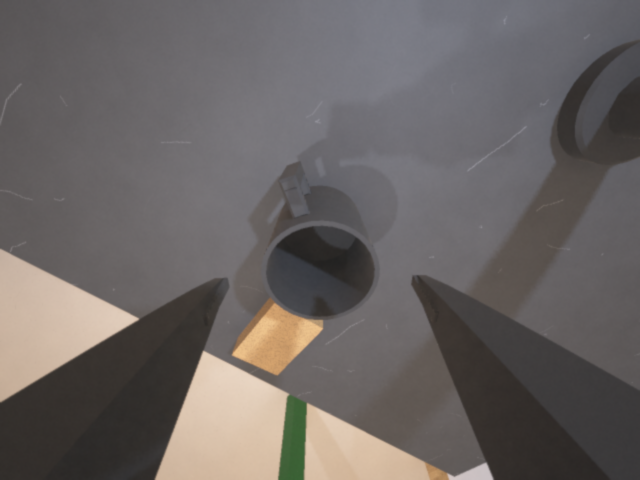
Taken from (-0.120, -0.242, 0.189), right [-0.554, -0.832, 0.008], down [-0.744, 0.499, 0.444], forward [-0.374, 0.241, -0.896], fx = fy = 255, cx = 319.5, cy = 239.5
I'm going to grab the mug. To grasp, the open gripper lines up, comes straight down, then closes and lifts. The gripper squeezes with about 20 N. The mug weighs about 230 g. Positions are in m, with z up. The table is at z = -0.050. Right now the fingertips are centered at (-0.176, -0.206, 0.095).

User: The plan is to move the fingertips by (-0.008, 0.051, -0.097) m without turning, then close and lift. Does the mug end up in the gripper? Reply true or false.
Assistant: true

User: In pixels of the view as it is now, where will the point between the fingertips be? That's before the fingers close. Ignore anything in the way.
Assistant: (274, 248)
